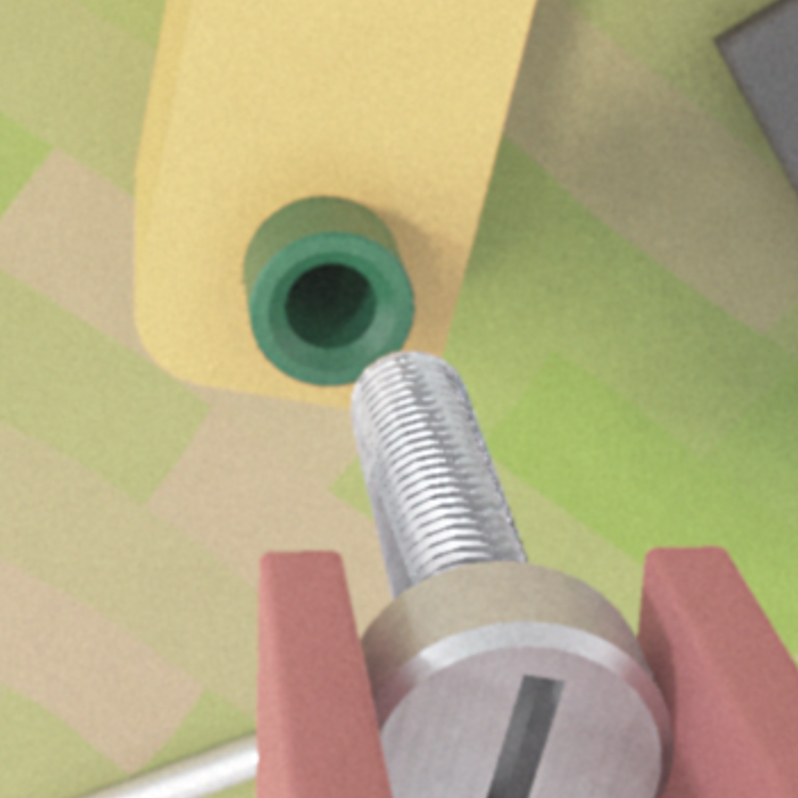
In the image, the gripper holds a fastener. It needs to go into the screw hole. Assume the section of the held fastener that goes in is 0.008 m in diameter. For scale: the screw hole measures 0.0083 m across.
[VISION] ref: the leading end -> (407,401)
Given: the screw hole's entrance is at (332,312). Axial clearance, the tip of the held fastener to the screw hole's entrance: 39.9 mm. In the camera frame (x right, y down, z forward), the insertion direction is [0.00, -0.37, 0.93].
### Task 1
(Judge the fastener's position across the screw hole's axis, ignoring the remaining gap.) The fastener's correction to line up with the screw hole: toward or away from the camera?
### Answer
Away

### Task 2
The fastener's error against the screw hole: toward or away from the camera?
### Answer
Toward

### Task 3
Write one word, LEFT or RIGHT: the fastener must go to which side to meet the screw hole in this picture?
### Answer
LEFT

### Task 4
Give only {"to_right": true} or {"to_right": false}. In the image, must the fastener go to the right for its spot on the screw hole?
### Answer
{"to_right": false}

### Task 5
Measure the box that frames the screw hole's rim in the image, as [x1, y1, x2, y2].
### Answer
[285, 268, 378, 355]

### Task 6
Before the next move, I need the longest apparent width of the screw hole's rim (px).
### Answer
94 px

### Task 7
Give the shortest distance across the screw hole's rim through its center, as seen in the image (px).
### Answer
86 px

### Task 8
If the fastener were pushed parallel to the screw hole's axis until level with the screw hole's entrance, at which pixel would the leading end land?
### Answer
(347,220)

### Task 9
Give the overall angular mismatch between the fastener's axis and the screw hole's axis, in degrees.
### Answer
1°
